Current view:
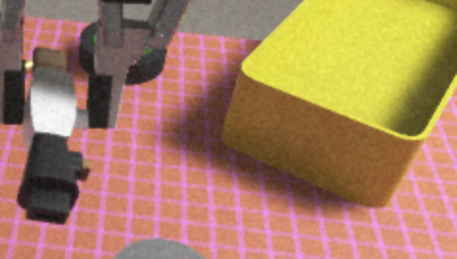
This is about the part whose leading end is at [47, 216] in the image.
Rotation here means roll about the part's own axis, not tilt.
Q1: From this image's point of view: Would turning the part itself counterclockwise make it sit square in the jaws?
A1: Yes
